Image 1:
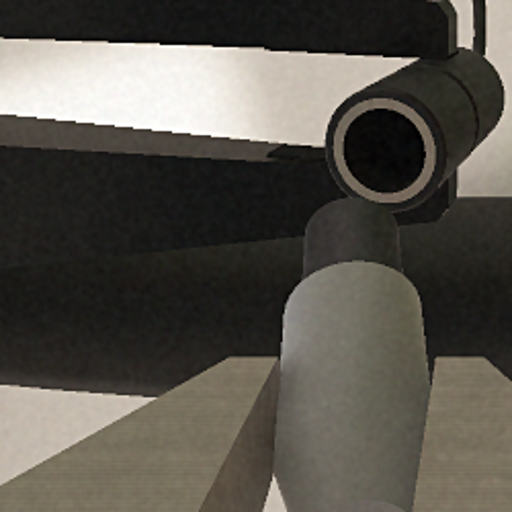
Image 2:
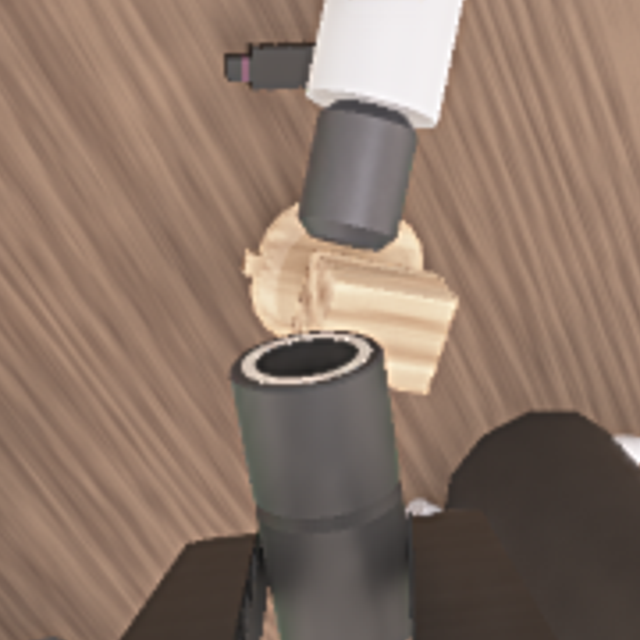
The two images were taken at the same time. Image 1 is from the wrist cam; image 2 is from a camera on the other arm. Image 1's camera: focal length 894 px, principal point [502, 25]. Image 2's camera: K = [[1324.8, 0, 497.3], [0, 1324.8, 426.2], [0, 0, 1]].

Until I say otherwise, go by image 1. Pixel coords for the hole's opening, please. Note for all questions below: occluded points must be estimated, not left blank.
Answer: [383, 151]
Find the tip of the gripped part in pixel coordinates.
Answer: [351, 226]
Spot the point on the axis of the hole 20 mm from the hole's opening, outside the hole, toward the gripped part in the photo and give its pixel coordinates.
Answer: [318, 201]
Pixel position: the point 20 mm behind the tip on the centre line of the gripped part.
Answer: [354, 359]
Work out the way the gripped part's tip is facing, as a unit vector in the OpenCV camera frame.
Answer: [-0.16, -0.44, 0.88]
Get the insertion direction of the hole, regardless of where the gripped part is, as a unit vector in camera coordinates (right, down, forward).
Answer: [0.22, -0.13, 0.97]
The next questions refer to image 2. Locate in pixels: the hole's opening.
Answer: [306, 357]
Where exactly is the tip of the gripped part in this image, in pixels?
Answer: [344, 243]
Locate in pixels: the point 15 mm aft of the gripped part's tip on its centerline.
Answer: [373, 100]
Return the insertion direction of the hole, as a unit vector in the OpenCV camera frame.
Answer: [0.09, 0.90, 0.43]
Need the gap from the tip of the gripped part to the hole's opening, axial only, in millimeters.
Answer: 11.9
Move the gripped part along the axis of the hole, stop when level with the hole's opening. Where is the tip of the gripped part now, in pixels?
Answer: [359, 350]
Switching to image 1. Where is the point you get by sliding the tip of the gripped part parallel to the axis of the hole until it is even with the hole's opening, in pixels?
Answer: [387, 194]
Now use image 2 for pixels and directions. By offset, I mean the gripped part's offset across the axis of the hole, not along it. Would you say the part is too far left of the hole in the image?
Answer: No
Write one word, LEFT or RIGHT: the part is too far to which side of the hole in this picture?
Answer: RIGHT
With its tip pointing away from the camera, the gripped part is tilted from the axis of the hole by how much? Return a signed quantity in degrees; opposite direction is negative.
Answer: -21
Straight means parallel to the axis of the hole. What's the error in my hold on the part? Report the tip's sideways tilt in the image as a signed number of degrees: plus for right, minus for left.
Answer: -20°
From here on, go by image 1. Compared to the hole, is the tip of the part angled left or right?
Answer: Left.
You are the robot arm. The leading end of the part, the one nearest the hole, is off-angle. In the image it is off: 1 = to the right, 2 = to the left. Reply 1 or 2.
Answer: 2
